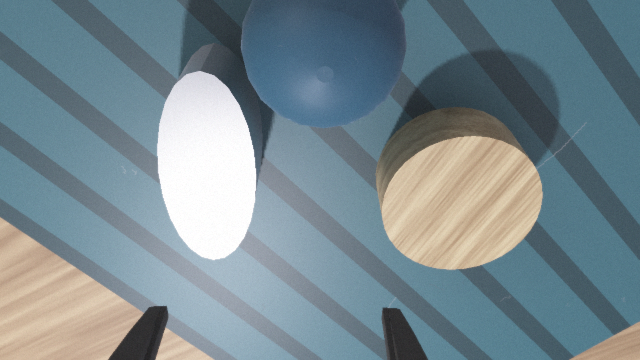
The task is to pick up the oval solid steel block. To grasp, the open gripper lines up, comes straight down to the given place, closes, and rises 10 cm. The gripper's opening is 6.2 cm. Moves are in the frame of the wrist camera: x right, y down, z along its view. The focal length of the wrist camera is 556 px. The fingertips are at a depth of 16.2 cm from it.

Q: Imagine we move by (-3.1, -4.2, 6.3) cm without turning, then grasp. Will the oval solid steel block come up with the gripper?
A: Yes

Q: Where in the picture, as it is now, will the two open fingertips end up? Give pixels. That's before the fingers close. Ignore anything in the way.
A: (133, 170) and (287, 172)

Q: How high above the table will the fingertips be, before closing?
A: 2.6 cm

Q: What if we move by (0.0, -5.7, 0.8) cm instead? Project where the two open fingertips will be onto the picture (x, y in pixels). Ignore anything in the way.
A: (175, 118) and (378, 121)

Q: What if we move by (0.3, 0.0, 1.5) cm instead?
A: (189, 299) and (384, 301)

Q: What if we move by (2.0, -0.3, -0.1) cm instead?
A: (236, 302) and (450, 304)

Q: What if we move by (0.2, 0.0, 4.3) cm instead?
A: (205, 283) and (373, 284)
